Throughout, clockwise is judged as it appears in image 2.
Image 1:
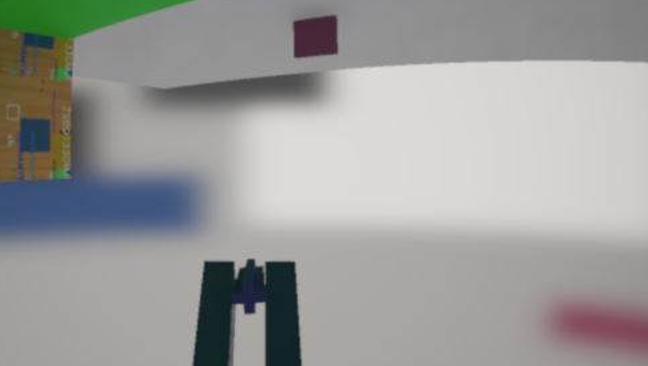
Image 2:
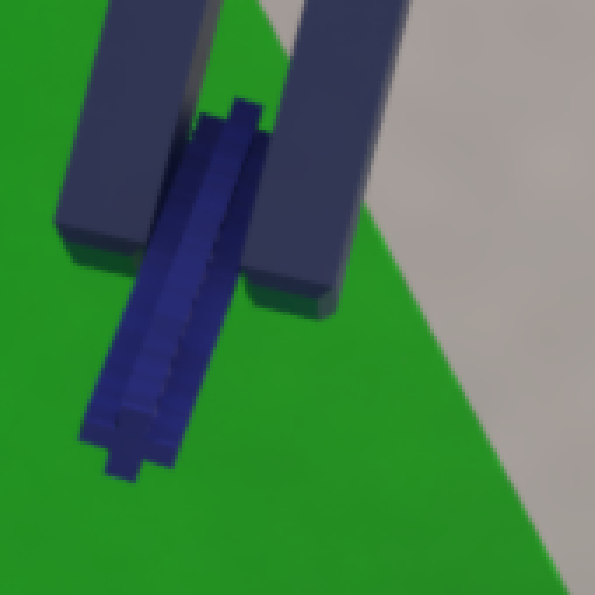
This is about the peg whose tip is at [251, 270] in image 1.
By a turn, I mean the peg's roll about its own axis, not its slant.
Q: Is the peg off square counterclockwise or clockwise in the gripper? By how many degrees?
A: Clockwise, 4 deg
